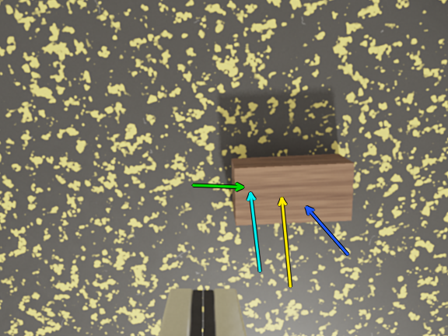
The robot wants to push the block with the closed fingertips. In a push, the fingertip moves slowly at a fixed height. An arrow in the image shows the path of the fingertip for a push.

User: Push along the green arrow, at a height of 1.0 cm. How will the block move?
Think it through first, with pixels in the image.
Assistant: The push goes from (193, 185) to (242, 187).
In the image, it goes mostly right.
The center of mass is at (289, 188).
The push's line passes through the center of mass.
Pushing right, through the center of mass, slides it with almost no turn.
Answer: It slides along with almost no turn.
